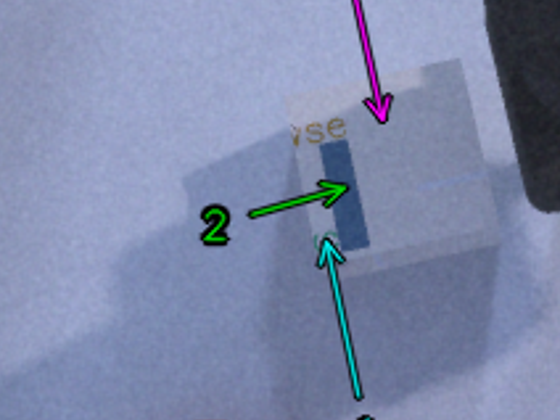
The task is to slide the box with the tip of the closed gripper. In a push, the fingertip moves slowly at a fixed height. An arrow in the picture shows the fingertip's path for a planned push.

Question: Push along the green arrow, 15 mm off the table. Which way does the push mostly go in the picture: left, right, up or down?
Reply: right

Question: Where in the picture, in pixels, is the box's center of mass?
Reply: (394, 171)

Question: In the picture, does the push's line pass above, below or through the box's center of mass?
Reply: Through it

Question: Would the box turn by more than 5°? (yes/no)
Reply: no
